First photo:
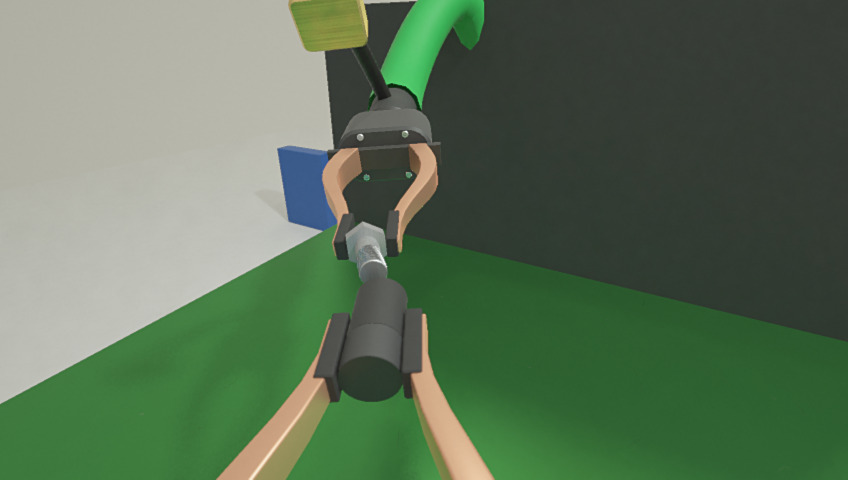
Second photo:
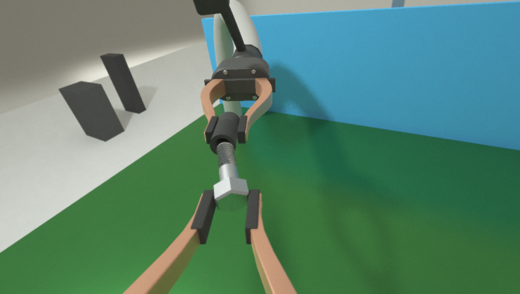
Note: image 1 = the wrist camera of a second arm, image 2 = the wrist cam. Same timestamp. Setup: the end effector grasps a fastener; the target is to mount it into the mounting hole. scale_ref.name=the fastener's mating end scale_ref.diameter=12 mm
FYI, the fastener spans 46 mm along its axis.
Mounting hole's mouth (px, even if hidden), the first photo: [382, 298]
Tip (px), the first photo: [373, 273]
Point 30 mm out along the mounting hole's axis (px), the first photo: [388, 258]
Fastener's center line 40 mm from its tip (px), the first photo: [366, 244]
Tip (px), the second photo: [225, 148]
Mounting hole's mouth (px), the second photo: [222, 145]
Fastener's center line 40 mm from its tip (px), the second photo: [231, 194]
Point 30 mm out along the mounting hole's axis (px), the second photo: [215, 171]
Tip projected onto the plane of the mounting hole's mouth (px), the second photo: [227, 140]
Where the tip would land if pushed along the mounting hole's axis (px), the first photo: [370, 288]
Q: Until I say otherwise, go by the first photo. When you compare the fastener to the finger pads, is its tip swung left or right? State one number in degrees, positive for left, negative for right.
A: -13
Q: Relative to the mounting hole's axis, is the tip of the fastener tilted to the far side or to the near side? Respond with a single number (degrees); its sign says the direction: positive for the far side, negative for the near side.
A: -13
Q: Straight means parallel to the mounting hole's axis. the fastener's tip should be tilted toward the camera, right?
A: no
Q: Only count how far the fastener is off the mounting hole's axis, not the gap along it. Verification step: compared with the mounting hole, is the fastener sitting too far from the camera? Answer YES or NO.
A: NO
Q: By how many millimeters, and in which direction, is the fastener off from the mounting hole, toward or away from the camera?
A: 3.7 mm toward the camera
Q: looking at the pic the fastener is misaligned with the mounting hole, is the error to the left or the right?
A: to the left
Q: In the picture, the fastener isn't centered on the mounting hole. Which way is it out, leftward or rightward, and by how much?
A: Leftward, 5.0 mm
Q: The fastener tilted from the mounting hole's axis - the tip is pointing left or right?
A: Right
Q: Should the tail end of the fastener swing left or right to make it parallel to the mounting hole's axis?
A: Right
